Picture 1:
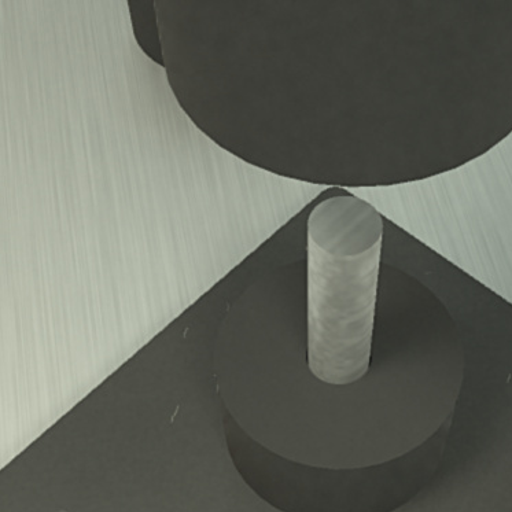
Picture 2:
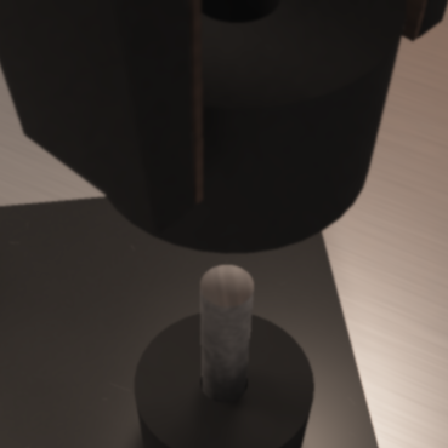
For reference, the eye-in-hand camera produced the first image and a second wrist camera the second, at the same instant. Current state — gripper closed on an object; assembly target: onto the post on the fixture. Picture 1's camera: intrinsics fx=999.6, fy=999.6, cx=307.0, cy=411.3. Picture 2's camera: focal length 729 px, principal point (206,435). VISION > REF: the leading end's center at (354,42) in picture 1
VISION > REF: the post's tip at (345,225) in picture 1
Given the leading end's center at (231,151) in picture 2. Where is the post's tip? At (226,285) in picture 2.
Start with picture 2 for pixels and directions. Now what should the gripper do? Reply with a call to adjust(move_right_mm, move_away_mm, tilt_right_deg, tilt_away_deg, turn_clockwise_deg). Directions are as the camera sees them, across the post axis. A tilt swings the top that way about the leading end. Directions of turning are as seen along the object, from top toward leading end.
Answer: adjust(0.0, 0.0, 0, 0, 0)
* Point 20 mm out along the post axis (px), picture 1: (353,52)
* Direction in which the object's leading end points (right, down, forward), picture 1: [0.00, 0.47, 0.88]
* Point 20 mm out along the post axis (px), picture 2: (230,159)
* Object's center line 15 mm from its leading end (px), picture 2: (236,5)
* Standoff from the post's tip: 0.0209 m
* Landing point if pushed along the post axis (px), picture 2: (227,285)
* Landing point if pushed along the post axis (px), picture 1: (345,224)

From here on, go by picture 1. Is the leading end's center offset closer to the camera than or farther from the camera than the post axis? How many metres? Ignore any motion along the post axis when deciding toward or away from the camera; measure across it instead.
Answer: 0.0000 m
